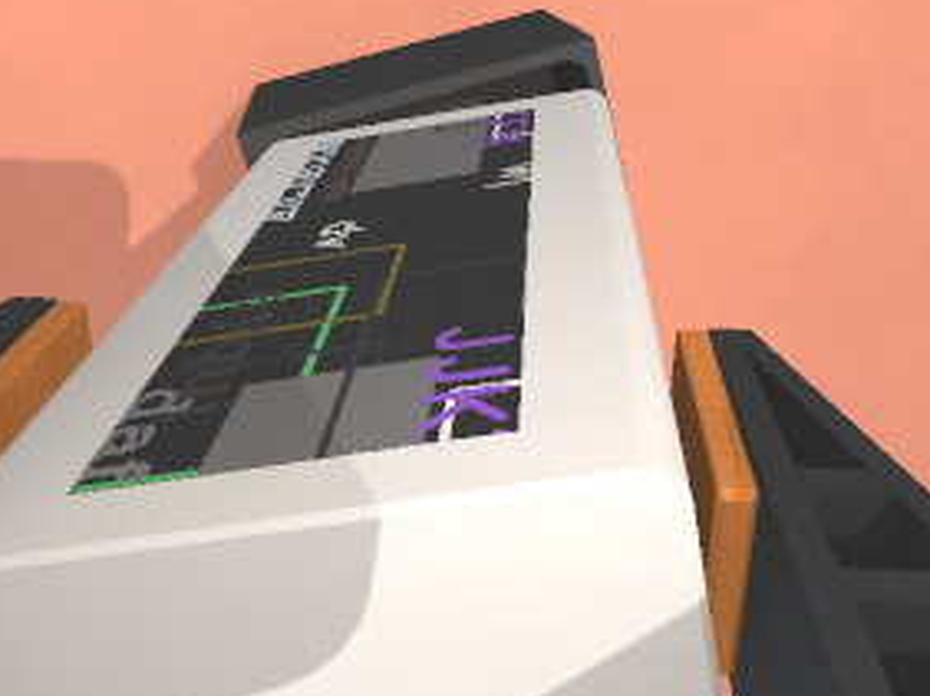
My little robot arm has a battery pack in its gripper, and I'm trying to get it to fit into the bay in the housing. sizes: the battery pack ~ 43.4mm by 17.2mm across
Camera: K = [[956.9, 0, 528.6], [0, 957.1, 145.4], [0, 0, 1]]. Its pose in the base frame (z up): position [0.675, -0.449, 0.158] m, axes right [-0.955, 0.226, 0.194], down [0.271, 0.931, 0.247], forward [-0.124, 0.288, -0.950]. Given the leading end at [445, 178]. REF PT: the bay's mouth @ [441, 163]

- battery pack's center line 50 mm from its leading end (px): [378, 405]
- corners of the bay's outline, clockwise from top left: [255, 144], [584, 54], [611, 180], [297, 272]
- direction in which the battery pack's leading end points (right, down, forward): [0.02, -0.32, 0.95]
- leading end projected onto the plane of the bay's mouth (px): [438, 163]

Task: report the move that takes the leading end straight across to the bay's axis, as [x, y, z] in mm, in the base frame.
[-0.3, 0.1, 0.0]

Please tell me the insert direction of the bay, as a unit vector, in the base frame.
[0.00, 0.00, -1.00]

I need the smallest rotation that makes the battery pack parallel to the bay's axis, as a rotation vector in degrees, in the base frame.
[1, -13, 0]

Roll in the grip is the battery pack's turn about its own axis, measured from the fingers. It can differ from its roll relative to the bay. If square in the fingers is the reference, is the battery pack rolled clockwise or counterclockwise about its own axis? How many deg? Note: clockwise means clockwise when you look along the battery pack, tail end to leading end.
counterclockwise, 12 degrees

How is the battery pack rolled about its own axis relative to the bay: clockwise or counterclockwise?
clockwise

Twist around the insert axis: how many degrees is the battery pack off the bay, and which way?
3°, clockwise
